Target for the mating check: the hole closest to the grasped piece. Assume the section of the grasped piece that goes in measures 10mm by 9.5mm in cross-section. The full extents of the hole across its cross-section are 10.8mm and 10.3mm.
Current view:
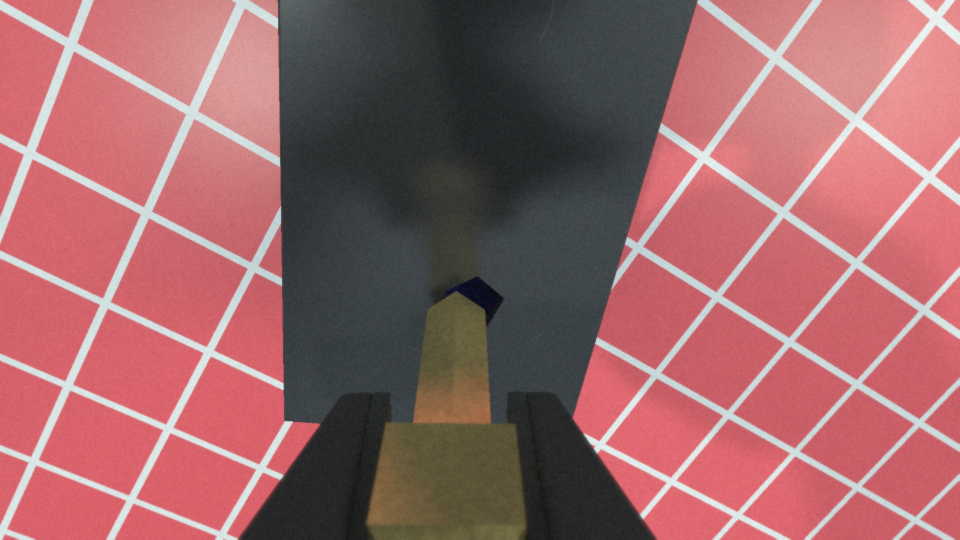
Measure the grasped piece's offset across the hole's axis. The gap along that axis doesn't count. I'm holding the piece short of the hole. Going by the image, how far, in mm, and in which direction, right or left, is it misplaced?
3 mm, left

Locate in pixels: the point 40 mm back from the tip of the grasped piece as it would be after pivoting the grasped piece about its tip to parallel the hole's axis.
(458, 511)

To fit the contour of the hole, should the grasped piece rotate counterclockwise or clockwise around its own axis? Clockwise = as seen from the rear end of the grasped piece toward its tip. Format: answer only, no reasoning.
clockwise

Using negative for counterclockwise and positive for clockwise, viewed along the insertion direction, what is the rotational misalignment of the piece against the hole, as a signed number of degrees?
-7°

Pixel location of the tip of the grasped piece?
(456, 317)

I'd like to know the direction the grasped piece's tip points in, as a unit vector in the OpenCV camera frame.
[-0.02, -0.45, 0.89]

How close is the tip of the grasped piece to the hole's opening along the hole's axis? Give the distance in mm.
3 mm

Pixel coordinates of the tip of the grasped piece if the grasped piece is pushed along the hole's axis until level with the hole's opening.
(456, 308)

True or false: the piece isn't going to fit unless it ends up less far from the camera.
True

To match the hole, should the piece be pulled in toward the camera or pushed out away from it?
Pulled in

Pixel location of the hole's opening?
(473, 303)

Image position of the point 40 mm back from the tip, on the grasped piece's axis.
(449, 503)

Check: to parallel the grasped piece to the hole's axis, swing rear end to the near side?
no

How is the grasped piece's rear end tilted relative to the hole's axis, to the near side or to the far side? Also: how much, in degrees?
near side, 2 degrees

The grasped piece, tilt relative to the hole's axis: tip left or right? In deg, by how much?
right, 1 degree
